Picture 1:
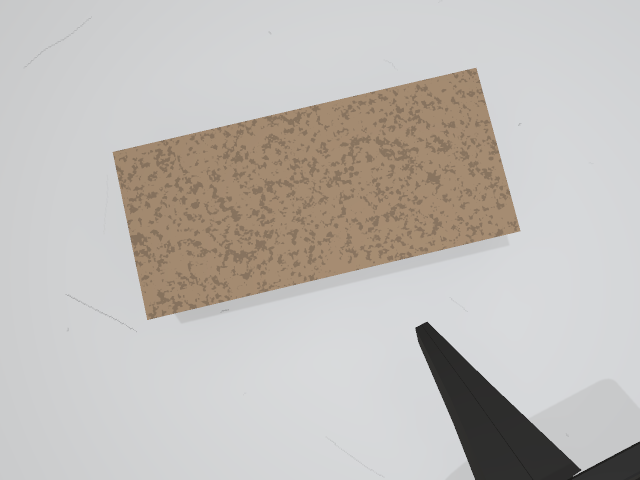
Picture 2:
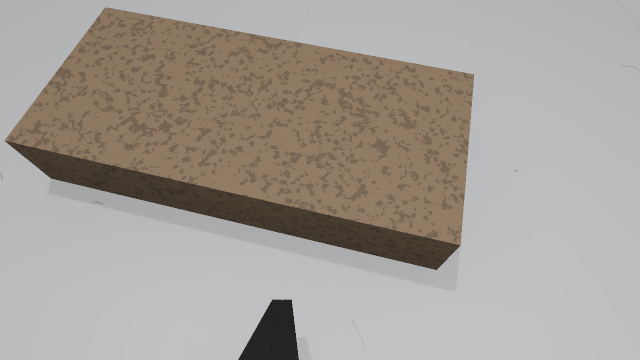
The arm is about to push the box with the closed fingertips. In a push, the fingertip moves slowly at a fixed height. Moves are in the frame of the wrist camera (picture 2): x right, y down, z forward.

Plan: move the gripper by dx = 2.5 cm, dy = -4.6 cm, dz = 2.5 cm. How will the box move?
It slides, and turns counterclockwise by about 20° (seen from above).

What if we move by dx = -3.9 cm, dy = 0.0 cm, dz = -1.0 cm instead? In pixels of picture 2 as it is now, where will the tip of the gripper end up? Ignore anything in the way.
(129, 331)
